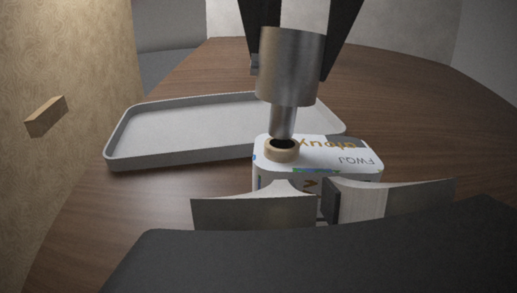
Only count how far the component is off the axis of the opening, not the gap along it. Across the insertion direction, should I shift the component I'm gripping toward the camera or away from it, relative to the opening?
I should shift it toward the camera.

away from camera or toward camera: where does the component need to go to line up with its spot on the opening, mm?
toward camera, 4 mm

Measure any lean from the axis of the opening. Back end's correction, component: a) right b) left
b

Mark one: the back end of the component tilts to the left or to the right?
right

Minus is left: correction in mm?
1 mm

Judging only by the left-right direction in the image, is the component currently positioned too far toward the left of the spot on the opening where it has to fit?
Yes

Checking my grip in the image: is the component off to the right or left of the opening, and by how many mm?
Left, 1 mm
